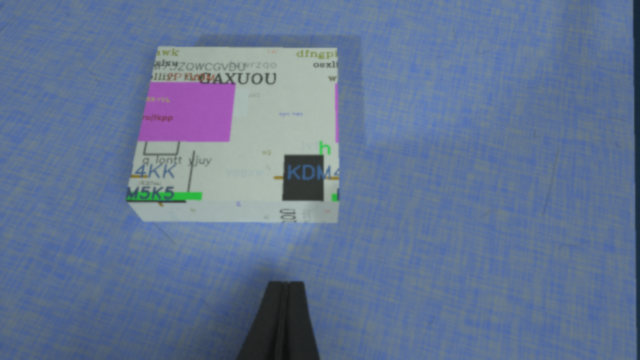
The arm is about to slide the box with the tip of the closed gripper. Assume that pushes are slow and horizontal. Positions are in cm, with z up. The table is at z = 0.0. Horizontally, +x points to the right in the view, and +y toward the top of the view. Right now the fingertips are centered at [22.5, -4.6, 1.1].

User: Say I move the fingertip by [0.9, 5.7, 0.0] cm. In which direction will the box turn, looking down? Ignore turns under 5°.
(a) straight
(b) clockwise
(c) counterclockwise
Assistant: c

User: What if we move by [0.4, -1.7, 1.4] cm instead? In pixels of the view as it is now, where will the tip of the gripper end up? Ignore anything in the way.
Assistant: [294, 355]

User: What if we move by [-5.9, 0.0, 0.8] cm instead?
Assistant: [102, 302]

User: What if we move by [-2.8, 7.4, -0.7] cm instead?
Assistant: [227, 133]

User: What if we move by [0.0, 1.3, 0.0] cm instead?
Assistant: [288, 269]
